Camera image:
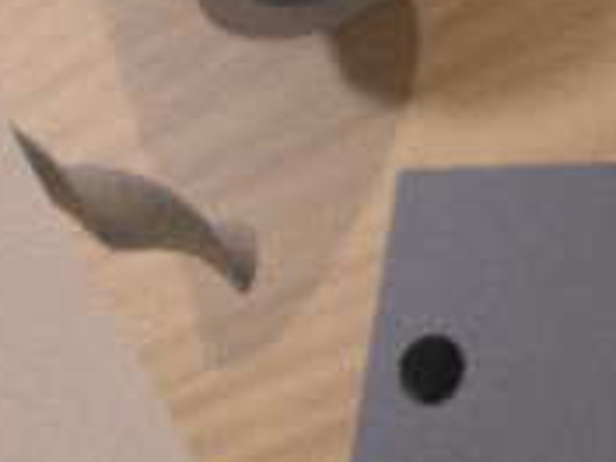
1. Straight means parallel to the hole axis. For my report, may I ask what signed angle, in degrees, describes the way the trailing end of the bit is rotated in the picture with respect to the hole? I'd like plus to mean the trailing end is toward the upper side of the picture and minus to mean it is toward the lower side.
-3°
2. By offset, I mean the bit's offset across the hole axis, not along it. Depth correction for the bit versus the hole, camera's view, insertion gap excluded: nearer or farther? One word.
nearer
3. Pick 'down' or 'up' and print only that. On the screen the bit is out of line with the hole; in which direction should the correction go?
down
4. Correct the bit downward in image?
Yes
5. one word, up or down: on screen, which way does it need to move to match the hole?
down
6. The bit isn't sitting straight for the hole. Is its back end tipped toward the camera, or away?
Away
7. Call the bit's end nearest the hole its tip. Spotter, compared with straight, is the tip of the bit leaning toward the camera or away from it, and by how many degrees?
Toward the camera, 4°
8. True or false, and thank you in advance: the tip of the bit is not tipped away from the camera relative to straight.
True
